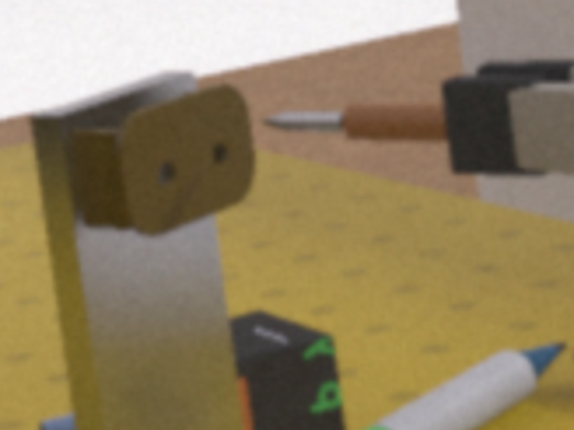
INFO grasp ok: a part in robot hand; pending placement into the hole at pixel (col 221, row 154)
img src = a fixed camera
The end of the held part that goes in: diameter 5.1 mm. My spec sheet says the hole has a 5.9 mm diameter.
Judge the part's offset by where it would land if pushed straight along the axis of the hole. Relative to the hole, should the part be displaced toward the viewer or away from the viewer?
Toward the viewer
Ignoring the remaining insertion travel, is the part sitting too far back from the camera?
Yes.
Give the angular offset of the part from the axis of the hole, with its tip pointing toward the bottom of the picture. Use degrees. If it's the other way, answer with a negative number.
1
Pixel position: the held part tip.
(261, 121)
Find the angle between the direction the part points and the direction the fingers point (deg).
0°
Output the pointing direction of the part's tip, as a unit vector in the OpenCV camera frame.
[-0.73, 0.04, 0.69]
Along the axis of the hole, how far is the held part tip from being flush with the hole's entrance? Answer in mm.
9.3 mm
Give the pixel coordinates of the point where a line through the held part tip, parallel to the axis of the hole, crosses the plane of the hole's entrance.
(232, 121)
